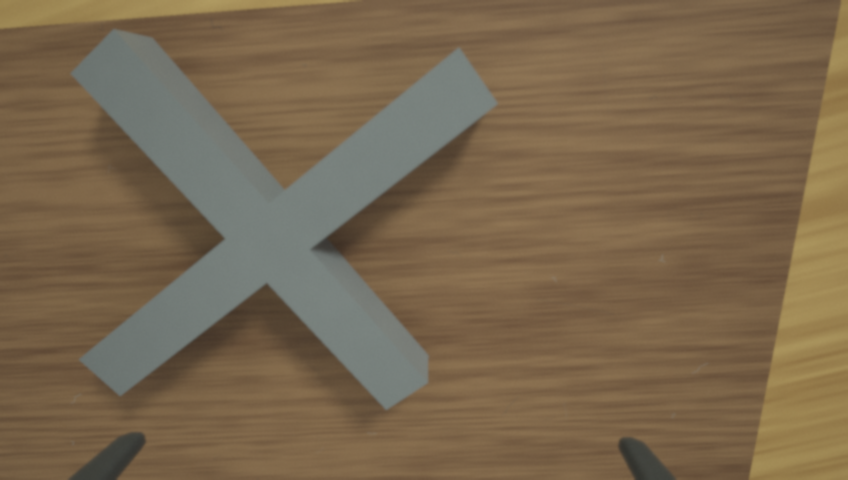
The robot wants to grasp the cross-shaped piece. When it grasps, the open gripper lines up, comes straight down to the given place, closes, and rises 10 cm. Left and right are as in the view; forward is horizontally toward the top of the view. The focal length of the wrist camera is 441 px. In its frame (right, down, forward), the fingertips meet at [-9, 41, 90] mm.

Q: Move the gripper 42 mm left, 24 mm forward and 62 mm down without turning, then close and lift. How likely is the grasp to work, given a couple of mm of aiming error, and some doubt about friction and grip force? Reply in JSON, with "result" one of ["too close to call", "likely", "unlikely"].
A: {"result": "likely"}

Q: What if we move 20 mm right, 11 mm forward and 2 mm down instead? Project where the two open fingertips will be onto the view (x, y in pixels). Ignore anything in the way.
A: [238, 386] and [722, 391]

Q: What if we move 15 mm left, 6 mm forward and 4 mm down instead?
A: [83, 400] and [542, 404]

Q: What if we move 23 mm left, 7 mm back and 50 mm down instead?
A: [173, 342] and [477, 344]

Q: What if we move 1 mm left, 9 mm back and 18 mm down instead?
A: [190, 417] and [579, 421]
